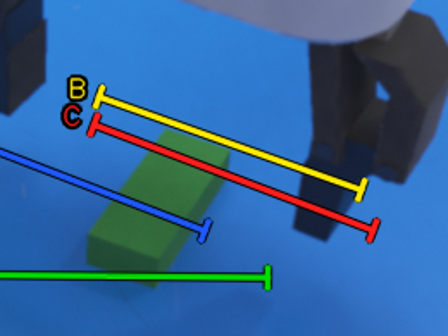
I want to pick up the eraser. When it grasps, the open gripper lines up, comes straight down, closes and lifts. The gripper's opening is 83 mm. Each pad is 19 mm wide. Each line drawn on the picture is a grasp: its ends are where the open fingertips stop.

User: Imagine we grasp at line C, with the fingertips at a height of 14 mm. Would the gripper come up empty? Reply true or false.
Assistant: true
